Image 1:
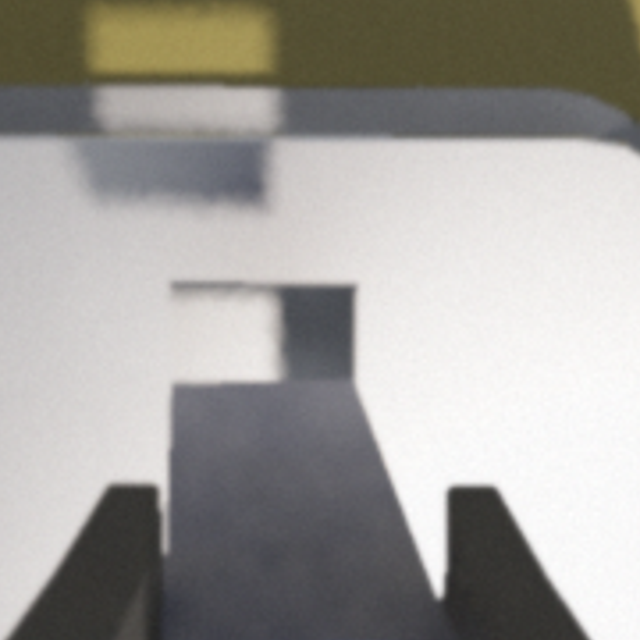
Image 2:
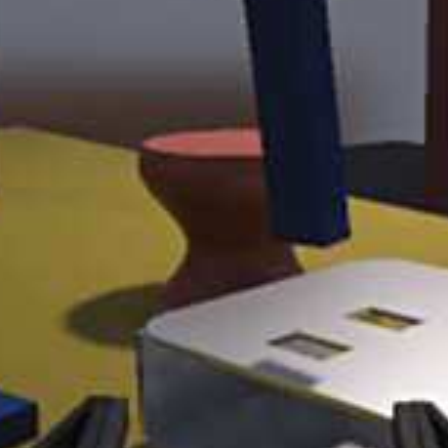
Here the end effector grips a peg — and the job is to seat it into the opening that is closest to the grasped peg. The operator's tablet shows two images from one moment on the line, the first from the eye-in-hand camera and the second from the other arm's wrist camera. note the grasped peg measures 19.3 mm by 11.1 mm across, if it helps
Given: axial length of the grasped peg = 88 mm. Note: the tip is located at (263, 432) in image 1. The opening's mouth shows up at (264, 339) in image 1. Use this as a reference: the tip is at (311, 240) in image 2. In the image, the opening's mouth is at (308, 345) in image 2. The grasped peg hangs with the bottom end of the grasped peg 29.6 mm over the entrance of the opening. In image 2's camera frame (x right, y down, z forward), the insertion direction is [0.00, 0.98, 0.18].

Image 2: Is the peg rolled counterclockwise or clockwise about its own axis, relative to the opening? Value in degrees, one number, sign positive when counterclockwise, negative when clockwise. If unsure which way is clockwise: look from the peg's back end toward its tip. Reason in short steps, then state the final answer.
Across its tip, its midline runs from (286, 236) to (338, 243)
Matched to the opening, that would run from (286, 236) to (338, 243)
So it's rolled about 0°
=> 0

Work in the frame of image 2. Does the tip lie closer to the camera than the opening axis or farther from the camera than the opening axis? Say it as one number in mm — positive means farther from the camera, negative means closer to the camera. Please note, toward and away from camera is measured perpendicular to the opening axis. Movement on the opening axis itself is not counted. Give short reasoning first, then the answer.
Image 2: tip at (311, 240), opening at (308, 345)
Image 1: tip at (263, 432), opening at (264, 339)
Let g be the gap along the axis, d the offset away from image 2's camera, and s the offset to the right in image 2
s ≈ 0.8 mm
In image 2 it looks 28.5 mm out along the axis: 0.95 g + 0.32 d = 28.5
In image 1 it looks 0.8 mm across the axis (right is positive): 0.74 d - 0.67 s = 0.8
Solving: g = 29.4 mm, d = 1.8 mm
=> 1.8

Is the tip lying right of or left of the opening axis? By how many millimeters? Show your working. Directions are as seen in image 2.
Tip at (311, 240), opening at (308, 345)
Gap along the axis ≈ 29.6 mm
Pushed straight in, it lands at (311, 343)
Its miss has a component of 2.8 px right
Scale that way ≈ 3.6 px/mm
Offset = 2.8 / 3.6 = 0.8 mm
=> 0.8 mm right

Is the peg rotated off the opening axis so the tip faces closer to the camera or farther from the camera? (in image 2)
Farther

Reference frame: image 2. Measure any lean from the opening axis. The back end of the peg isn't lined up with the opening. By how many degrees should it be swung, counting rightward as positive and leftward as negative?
+6°

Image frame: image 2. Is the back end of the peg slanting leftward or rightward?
It slants leftward.

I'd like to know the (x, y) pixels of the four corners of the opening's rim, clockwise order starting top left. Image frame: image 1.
(169, 281), (358, 282), (357, 395), (171, 394)

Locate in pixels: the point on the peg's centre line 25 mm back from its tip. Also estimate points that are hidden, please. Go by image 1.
(272, 491)

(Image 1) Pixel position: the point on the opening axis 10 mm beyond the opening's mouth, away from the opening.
(261, 363)

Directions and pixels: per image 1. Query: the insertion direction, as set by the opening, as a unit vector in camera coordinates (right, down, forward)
[0.00, -0.30, 0.96]

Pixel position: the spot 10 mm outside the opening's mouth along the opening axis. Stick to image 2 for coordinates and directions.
(308, 310)

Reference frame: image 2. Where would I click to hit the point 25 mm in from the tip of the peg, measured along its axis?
(301, 150)

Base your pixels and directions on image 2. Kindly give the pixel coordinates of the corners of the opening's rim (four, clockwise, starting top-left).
(263, 342), (297, 331), (355, 348), (321, 361)

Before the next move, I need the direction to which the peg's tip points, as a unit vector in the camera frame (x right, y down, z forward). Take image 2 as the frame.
[0.10, 0.97, 0.21]

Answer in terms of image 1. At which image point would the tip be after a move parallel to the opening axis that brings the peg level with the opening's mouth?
(269, 354)

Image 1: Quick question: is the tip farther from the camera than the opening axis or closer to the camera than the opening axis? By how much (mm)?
1.8 mm farther
